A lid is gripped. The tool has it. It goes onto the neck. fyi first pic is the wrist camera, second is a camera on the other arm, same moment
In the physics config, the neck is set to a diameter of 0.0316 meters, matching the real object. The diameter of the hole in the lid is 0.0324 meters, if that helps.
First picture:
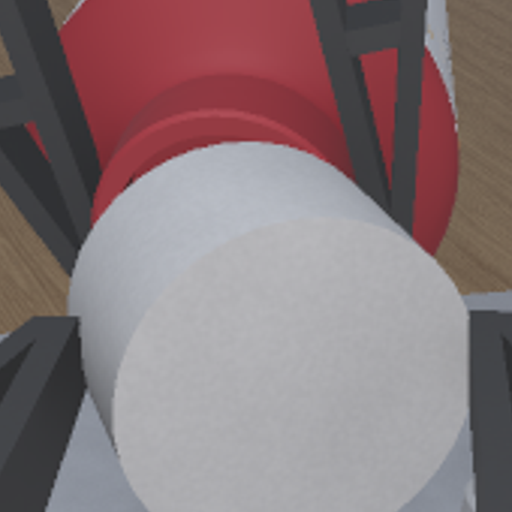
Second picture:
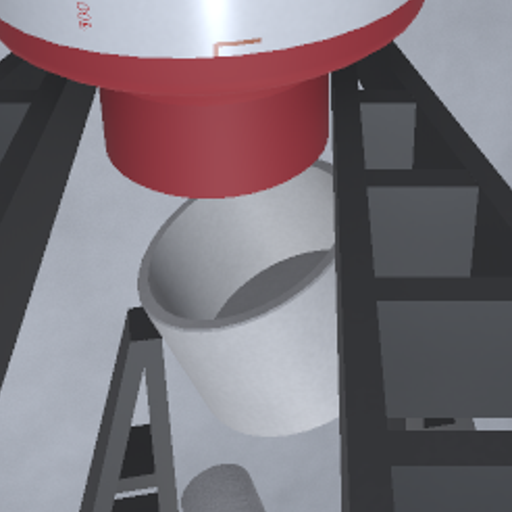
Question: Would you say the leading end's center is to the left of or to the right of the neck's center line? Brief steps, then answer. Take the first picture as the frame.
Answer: Leading end at x=236, y=302, neck at x=224, y=238
Gap along the axis ≈ 17.7 mm
Pushed straight on, it lands at x=251, y=236
Its miss has a component of 25.7 px to the right
Scale that way ≈ 8.51 px/mm
Offset = 25.7 / 8.51 = 3.0 mm
Answer: Right
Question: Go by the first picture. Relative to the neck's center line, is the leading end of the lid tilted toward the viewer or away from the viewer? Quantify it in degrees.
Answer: Away, 7°
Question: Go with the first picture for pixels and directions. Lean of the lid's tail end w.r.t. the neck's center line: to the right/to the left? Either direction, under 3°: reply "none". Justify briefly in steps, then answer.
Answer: Leading end at x=236, y=302
20 mm back along its center line: x=292, y=382
If it were straight, that would be at x=215, y=393
The difference has a component of 72.5 px to the right
At about 10.4 px/mm, that's 72.5 / 10.4 = 7.0 mm
Its tail end leans asin(7.0 / 20) = 20° that way, so its leading end points to the left
Answer: Right
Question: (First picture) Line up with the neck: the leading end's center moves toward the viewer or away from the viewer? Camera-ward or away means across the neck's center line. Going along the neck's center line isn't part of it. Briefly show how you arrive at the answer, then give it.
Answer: The first picture: leading end at x=236, y=302, neck at x=224, y=238
The second picture: leading end at x=245, y=235, neck at x=218, y=136
Let g be the gap along the axis, d the offset away from the first picture's camera, and s the offset to the right in the first picture
s ≈ 3.0 mm
In the first picture it looks 6.3 mm out along the axis: 0.41 g + 0.91 d - 0.02 s = 6.3
In the second picture it looks 15.1 mm out along the axis: 0.85 g - 0.49 d - 0.19 s = 15.1
Solving: g = 17.8 mm, d = -1.0 mm
Answer: Away
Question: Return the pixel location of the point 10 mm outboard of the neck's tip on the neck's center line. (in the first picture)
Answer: x=214, y=274
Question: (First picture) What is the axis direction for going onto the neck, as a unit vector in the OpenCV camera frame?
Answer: [-0.02, -0.48, 0.88]
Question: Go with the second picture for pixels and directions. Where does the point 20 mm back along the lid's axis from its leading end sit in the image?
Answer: x=295, y=325
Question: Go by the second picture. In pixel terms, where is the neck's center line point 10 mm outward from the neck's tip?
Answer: x=221, y=195
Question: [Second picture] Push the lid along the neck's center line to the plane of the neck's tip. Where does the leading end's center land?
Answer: x=240, y=135
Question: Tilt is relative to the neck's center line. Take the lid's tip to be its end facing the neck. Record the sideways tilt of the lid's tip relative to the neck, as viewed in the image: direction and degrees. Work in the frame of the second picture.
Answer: Left, 22°
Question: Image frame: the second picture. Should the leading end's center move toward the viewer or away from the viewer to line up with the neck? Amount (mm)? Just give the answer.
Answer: Toward, 0.1 mm
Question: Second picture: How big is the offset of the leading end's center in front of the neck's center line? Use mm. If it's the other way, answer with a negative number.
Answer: -0.1
